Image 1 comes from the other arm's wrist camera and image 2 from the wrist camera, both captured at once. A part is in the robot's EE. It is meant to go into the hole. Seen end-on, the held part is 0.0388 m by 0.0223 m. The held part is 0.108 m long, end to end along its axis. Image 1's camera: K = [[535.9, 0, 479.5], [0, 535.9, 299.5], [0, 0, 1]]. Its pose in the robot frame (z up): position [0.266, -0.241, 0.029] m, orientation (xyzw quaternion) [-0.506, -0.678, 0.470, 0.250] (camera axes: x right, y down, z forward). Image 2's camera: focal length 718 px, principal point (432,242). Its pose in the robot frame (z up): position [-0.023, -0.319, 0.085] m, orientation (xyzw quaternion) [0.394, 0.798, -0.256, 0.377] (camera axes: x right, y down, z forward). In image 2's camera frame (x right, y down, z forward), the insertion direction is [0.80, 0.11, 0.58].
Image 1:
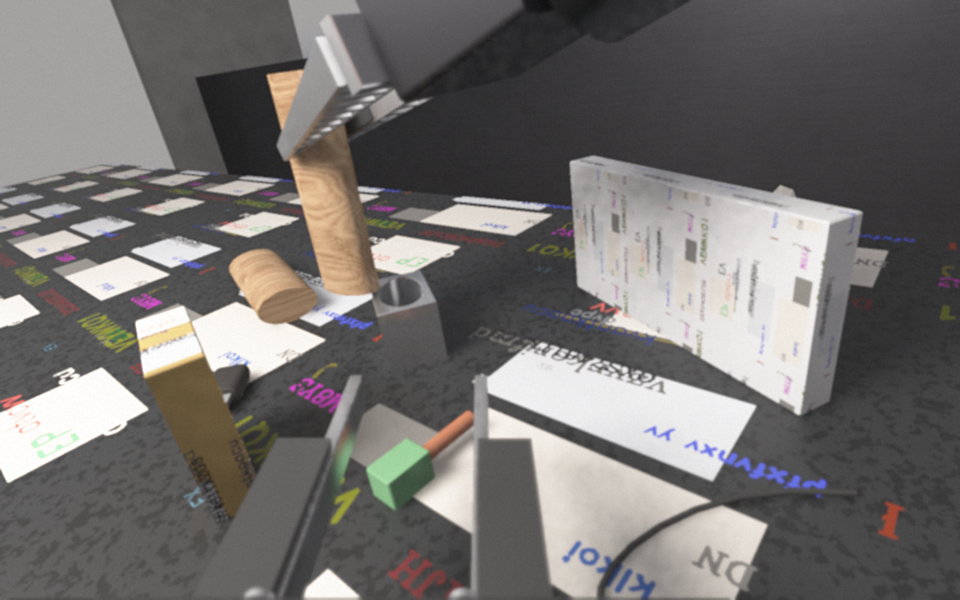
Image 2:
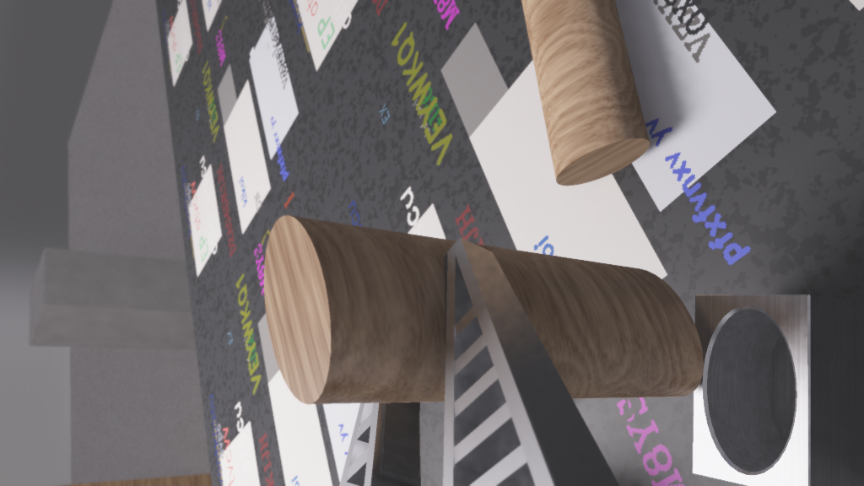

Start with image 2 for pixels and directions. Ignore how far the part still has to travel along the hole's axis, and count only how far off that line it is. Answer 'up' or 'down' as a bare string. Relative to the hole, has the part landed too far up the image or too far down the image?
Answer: up
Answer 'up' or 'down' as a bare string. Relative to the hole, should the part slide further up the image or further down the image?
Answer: down
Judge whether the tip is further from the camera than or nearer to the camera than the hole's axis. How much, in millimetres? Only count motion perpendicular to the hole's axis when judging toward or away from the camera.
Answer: 23.7 mm further
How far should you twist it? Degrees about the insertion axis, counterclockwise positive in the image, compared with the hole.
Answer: -36.1
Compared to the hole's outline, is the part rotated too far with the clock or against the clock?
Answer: against
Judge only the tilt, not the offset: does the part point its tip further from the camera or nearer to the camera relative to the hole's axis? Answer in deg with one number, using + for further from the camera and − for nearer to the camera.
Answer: 1.0
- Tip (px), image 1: (351,285)
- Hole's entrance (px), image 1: (400,290)
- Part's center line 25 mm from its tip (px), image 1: (340,242)
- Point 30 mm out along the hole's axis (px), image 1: (388,237)
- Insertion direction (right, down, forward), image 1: [0.14, 0.89, 0.43]
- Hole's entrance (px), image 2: (747,389)
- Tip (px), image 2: (655,329)
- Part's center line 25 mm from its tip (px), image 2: (595,325)
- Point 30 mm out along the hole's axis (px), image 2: (673,390)
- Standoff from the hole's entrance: 3.8 mm
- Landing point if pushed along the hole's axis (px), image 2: (664,330)
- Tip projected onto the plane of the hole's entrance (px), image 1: (353,292)
